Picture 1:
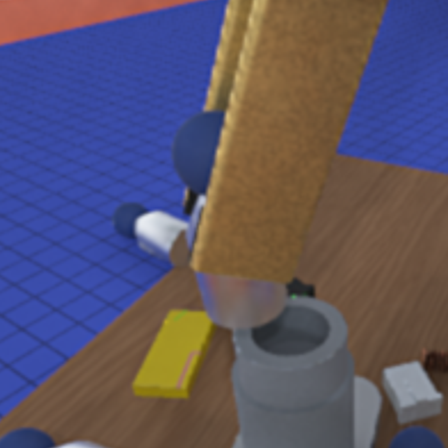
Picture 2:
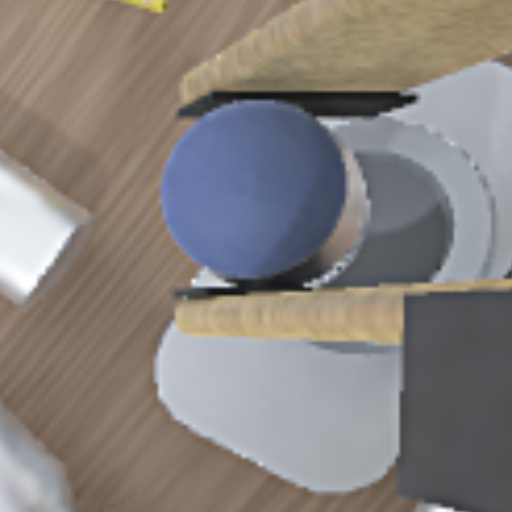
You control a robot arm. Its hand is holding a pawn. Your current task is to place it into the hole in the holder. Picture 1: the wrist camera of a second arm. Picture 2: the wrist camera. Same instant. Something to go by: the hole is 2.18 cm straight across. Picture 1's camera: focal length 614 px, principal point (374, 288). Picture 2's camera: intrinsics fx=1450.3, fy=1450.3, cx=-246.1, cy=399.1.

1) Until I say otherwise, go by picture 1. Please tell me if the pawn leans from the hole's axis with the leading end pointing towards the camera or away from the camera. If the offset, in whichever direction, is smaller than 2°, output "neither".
neither
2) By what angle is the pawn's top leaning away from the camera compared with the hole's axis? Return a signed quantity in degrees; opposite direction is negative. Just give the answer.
-1
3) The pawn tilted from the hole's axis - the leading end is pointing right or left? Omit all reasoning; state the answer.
right
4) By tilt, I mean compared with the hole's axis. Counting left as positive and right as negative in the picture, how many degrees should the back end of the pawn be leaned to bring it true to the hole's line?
-3°
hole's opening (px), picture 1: (290, 329)
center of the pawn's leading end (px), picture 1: (247, 303)
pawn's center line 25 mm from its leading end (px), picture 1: (230, 223)
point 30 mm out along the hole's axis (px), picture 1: (283, 237)
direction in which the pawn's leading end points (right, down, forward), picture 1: [0.03, 0.79, 0.62]
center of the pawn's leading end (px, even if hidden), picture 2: (284, 214)
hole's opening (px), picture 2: (368, 229)
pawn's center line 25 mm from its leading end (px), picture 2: (267, 201)
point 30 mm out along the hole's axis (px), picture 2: (376, 213)
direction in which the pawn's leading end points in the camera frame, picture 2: [0.41, -0.05, 0.91]
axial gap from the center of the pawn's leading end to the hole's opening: 10.4 mm
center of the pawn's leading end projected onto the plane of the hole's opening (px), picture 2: (286, 219)
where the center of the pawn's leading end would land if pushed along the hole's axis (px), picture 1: (250, 332)
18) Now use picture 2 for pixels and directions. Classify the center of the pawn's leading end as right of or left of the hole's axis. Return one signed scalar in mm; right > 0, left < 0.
-10.8
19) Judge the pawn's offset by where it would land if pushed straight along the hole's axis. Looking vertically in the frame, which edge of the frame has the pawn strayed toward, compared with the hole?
The top edge
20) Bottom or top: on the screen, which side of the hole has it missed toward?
top
